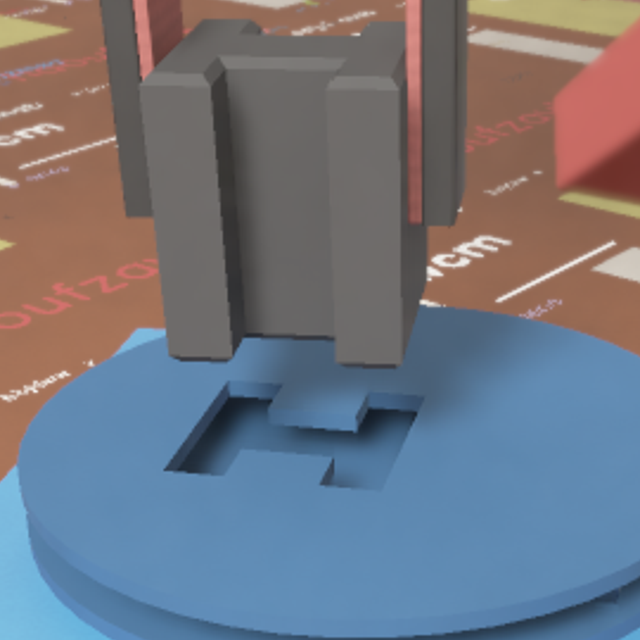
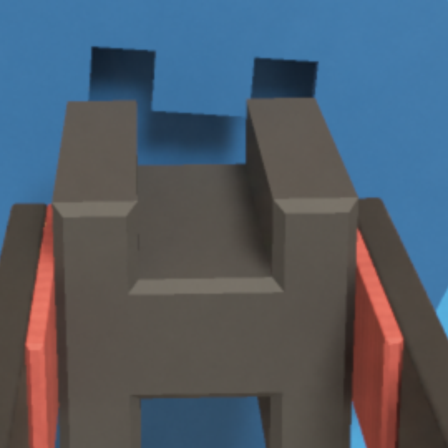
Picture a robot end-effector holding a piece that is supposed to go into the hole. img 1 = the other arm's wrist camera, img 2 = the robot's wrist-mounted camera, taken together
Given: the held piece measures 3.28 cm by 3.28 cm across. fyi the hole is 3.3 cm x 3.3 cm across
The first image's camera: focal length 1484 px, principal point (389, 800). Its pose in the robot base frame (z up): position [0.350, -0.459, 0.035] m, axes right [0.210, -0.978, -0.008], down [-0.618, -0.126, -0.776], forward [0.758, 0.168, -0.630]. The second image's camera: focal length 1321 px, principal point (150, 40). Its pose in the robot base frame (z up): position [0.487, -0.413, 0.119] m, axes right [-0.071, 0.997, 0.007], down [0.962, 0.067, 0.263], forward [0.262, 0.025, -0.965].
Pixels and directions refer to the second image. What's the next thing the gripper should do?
Roll the piece 5° clockwise, as seen from its back end. Move the piece 1.4 mm right and 1.0 mm closer to the camera. Then push it straight in.
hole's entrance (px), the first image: (299, 431)
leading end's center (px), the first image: (304, 323)
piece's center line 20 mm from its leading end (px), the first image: (297, 182)
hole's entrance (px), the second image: (196, 160)
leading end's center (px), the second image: (191, 211)
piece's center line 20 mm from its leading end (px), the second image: (198, 275)
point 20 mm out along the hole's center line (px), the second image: (202, 213)
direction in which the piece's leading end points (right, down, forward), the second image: [-0.01, -0.26, 0.96]
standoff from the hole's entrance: 16.5 mm
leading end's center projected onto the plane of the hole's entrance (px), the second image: (187, 168)
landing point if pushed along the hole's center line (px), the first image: (309, 429)
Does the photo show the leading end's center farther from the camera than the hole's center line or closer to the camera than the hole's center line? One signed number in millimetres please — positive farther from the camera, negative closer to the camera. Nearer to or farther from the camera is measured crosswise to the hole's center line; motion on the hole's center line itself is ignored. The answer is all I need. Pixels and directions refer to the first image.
0.9
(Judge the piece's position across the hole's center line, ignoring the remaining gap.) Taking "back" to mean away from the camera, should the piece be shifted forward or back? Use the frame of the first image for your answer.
forward
